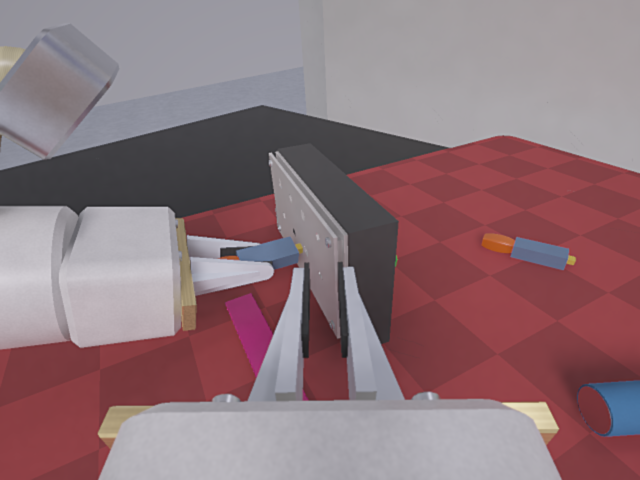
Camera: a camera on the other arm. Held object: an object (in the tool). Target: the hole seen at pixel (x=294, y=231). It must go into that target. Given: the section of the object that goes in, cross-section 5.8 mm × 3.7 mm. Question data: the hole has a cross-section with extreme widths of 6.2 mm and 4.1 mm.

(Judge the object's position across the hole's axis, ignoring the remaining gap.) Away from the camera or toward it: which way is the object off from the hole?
toward

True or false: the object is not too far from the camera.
True

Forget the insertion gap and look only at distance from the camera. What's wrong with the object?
Too close to the camera.

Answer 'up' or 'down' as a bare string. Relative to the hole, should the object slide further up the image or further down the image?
up

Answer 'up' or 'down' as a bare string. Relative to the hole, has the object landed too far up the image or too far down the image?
down

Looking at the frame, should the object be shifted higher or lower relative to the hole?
Higher
